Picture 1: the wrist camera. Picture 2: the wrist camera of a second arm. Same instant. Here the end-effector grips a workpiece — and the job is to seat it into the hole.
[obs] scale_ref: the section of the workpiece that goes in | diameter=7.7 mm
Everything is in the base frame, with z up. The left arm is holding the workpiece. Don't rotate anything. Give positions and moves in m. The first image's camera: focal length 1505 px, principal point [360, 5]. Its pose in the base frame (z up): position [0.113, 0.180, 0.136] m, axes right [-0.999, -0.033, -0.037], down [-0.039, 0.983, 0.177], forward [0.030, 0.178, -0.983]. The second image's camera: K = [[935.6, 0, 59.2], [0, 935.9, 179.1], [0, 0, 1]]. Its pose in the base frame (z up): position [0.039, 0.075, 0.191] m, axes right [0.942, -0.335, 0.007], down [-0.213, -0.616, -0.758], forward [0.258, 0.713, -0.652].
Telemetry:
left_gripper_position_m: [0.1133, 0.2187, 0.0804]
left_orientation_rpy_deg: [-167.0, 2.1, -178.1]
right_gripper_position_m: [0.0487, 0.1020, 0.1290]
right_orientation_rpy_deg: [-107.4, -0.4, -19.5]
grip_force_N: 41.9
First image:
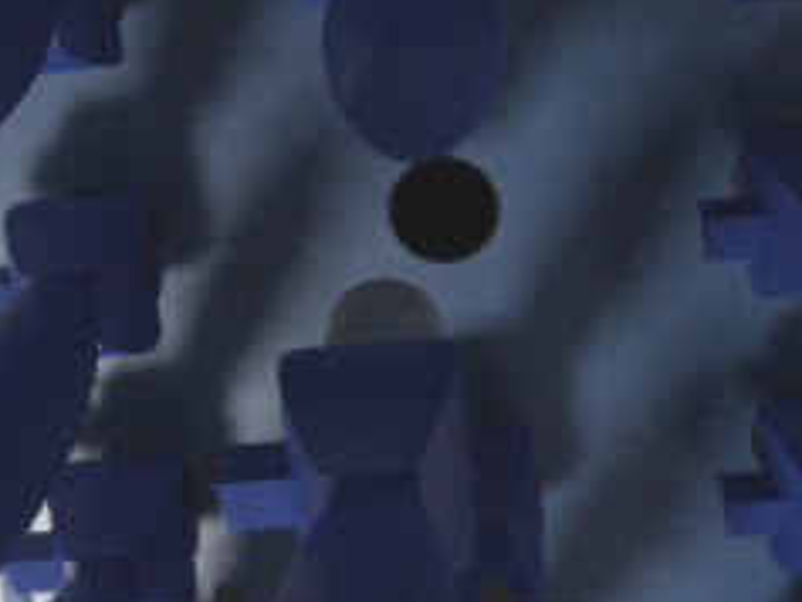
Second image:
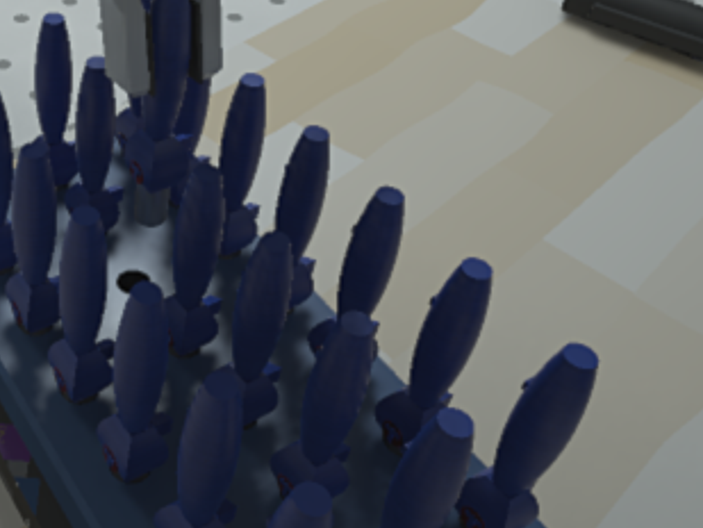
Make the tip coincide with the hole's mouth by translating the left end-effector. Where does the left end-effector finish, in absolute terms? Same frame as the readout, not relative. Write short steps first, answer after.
Now at [0.1133, 0.2187, 0.0804]
Move by [-0.0041, -0.0026, -0.0182]
x: 0.1133 - 0.0041 = 0.1092
y: 0.2187 - 0.0026 = 0.2161
z: 0.0804 - 0.0182 = 0.0622
Answer: [0.1092, 0.2161, 0.0622]
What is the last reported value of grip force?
41.9 N
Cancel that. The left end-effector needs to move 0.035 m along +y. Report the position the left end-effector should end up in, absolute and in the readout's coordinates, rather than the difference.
[0.1133, 0.2537, 0.0804]
